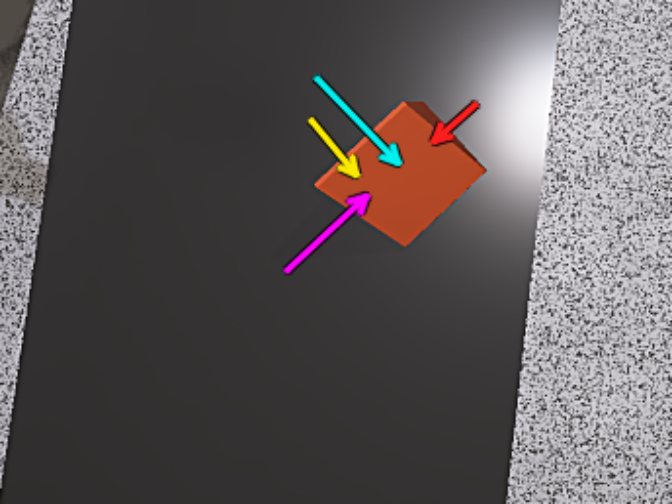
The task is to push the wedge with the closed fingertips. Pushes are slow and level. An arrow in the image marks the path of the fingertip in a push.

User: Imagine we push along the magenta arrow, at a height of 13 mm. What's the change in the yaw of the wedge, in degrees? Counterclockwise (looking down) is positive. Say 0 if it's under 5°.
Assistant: 0
